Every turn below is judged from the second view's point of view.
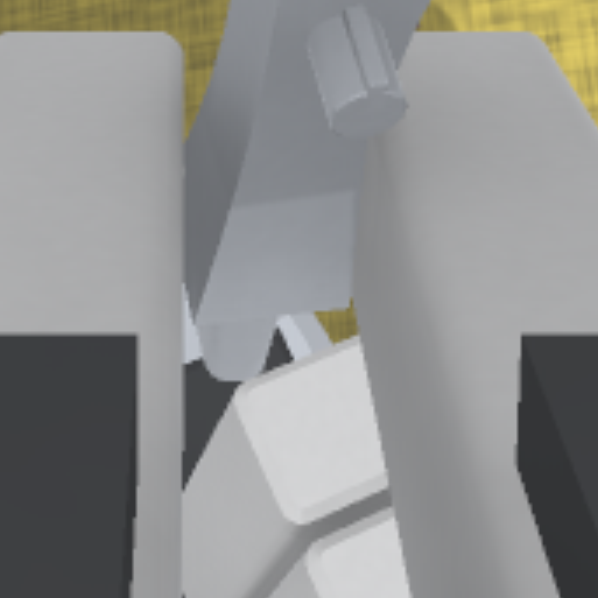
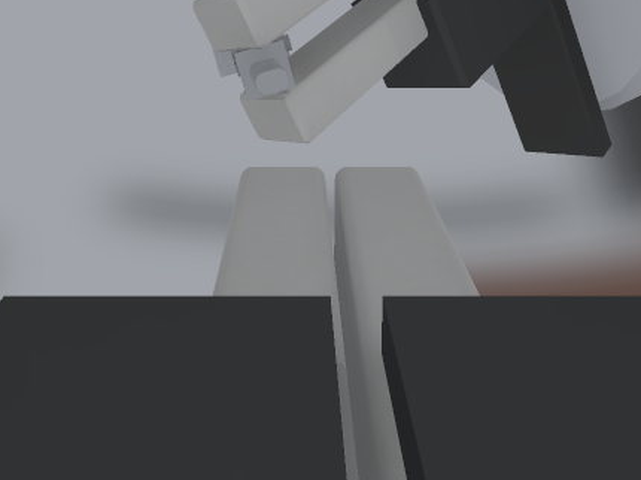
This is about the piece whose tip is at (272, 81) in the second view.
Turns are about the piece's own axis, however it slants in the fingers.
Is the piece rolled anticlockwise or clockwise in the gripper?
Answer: clockwise
